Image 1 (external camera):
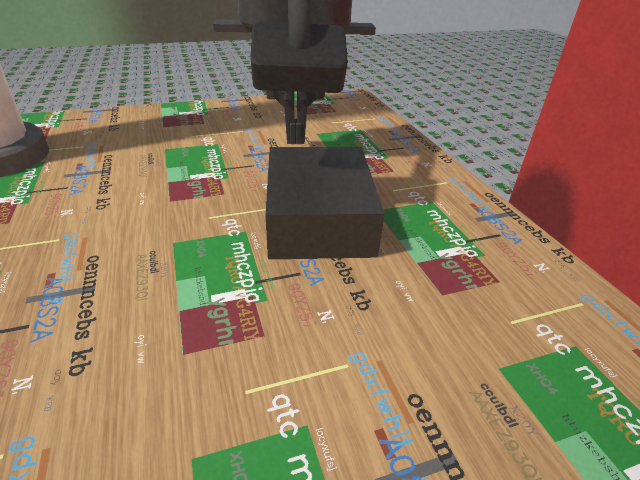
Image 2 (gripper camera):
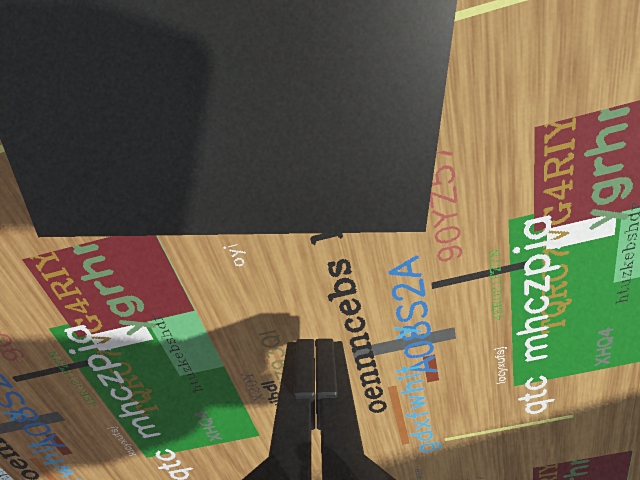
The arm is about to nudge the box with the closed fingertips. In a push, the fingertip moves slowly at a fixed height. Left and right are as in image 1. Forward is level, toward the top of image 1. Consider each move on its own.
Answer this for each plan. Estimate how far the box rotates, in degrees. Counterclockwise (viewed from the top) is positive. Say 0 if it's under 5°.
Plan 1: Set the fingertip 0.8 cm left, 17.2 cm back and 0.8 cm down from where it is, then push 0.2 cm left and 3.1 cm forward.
-8
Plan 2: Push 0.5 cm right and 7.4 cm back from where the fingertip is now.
8
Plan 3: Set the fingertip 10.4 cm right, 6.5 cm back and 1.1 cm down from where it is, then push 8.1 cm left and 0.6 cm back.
34
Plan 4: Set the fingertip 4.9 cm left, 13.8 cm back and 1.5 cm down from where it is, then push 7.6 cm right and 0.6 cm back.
42
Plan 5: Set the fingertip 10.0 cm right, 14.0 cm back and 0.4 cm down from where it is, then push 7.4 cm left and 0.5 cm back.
-33
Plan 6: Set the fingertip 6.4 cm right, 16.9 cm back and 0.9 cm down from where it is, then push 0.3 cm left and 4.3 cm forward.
12
